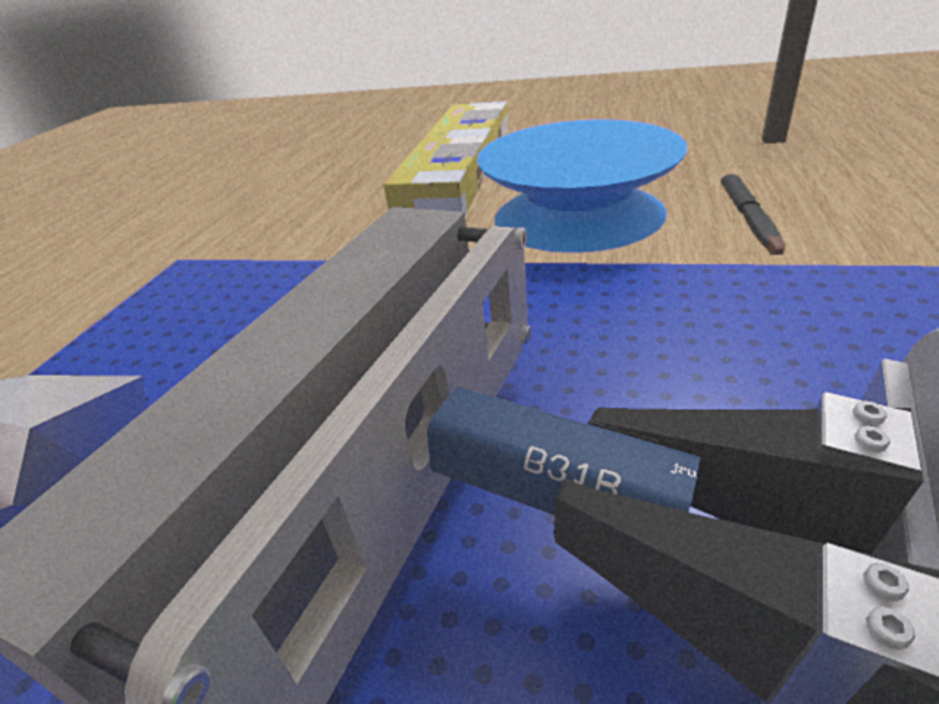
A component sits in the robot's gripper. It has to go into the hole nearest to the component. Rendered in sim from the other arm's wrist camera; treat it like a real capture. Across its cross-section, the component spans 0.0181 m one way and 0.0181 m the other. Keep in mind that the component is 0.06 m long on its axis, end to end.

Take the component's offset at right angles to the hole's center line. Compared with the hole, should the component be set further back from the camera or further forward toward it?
Further forward
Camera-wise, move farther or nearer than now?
Nearer
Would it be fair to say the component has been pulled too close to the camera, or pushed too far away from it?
pushed
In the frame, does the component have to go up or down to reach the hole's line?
It has to go up in the frame.
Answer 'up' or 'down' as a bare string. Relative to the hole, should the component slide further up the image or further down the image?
up
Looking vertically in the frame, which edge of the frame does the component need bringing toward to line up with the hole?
The top edge
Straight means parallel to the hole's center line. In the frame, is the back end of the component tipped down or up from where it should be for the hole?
down
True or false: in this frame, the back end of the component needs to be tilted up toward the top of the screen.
True
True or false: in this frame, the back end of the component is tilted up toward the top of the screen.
False
